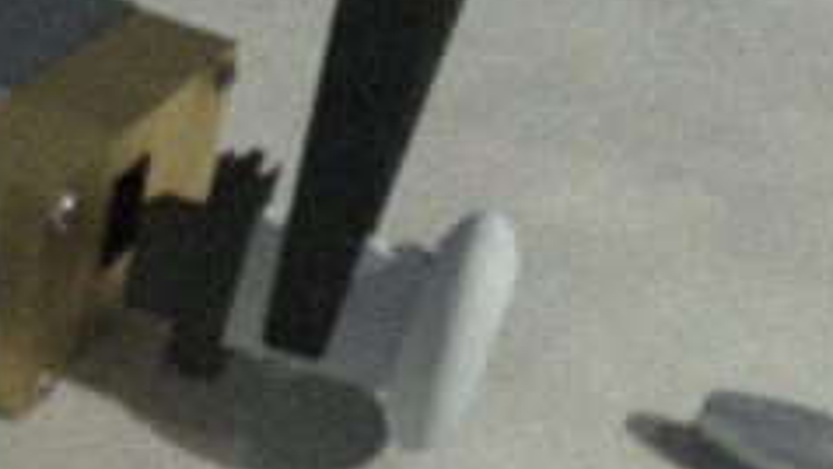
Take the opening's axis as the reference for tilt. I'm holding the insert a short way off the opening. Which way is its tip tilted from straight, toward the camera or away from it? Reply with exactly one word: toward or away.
toward

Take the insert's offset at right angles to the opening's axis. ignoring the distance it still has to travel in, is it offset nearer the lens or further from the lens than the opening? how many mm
further from the lens, 3.5 mm

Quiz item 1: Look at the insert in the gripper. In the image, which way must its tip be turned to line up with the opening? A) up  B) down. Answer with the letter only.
A

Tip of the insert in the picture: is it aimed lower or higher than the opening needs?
lower

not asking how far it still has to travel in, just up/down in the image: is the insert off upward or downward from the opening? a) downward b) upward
a

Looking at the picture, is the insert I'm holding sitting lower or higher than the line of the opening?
lower

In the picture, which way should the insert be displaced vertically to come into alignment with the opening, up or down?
Up
